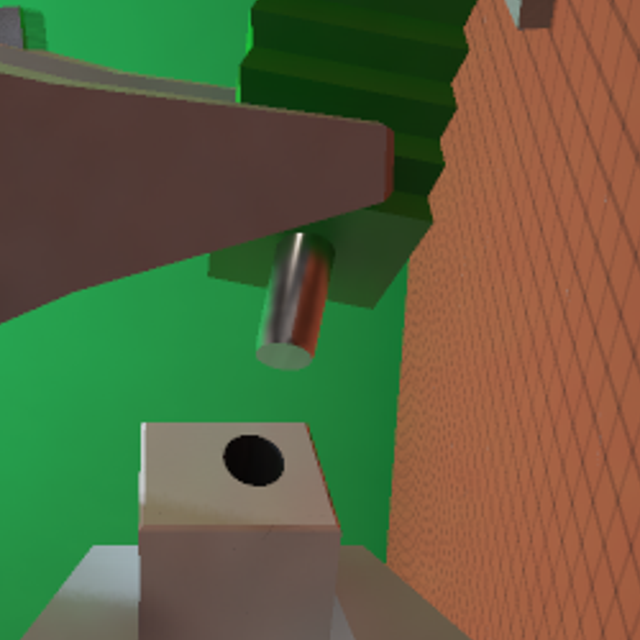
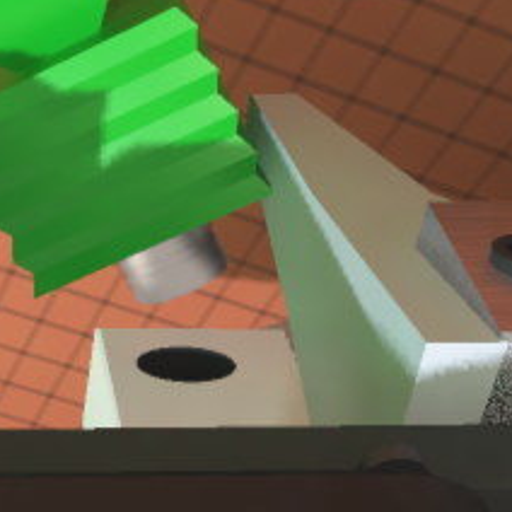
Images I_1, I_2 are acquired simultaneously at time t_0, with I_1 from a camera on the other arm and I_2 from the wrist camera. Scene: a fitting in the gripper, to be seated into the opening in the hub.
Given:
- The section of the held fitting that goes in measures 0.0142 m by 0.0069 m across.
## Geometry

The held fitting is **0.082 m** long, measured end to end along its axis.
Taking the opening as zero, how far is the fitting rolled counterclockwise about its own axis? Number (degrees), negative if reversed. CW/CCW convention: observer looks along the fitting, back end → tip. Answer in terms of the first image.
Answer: -5
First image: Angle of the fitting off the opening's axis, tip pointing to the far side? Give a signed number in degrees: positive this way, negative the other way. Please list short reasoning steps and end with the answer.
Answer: If it were straight, the fitting would be seen about 70° from end-on
It's seen about 103° from end-on
Its back end leans 103 - 70 = 33° to the far side, so its tip points to the near side
Answer: -33
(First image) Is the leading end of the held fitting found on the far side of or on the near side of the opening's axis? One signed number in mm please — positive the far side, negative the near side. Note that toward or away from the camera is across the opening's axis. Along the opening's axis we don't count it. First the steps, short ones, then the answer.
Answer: The first image: tip at (283, 357), opening at (253, 459)
The second image: tip at (183, 282), opening at (186, 364)
Let g be the gap along the axis, d the offset away from the first image's camera, and s the offset to the right in the first image
s ≈ 2.8 mm
In the first image it looks 12.0 mm out along the axis: 0.91 g + 0.42 d - 0.01 s = 12.0
In the second image it looks -2.6 mm across the axis (right is positive): -0.97 d - 0.23 s = -2.6
Solving: g = 12.3 mm, d = 2.0 mm
Answer: 2.0
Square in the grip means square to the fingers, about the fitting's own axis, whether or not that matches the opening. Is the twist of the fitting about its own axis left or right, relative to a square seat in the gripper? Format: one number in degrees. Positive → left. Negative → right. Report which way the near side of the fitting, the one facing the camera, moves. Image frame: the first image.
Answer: 2
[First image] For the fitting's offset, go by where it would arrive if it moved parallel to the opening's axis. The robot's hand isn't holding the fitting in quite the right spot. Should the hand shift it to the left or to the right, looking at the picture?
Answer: It should shift it to the left.
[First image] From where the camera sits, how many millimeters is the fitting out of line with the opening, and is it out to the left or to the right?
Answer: 2.8 mm, to the right
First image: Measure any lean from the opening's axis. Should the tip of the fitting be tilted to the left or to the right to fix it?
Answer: The tip should be tilted to the right.
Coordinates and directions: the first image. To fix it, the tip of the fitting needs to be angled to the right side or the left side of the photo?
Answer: It needs to be angled to the right side.
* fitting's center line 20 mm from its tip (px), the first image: (318, 188)
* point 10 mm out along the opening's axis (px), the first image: (258, 381)
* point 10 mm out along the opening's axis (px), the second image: (197, 309)
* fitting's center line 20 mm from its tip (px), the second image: (121, 163)
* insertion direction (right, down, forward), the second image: [-0.08, 0.87, 0.48]
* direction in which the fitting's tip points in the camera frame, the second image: [0.46, 0.84, 0.29]
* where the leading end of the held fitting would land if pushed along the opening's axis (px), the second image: (170, 349)
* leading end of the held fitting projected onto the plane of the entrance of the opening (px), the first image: (276, 453)
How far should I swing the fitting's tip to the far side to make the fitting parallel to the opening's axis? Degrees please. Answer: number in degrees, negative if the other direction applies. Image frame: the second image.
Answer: 1
